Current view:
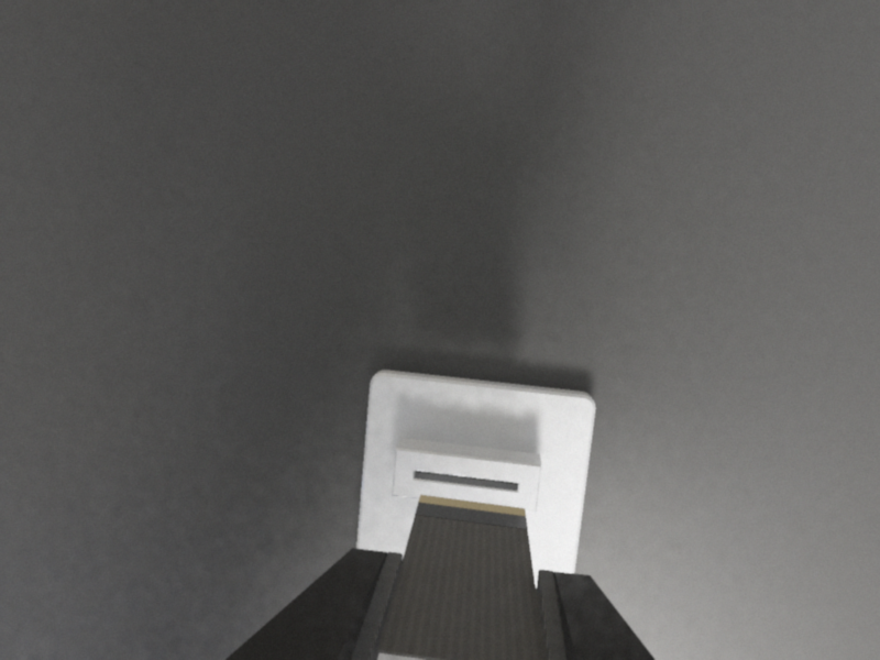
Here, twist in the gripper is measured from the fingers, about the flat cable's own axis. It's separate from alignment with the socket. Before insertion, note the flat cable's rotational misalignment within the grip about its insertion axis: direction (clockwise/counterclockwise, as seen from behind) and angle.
Clockwise, 2°
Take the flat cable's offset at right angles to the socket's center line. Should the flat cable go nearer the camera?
Yes
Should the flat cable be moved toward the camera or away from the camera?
toward the camera
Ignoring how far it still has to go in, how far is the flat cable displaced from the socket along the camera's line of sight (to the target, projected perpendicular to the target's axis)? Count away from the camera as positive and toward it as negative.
+1.0 mm
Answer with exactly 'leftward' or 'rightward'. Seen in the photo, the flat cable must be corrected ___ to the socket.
leftward
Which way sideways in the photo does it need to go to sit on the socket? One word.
left
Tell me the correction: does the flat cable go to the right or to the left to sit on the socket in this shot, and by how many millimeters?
To the left, 1.8 millimeters
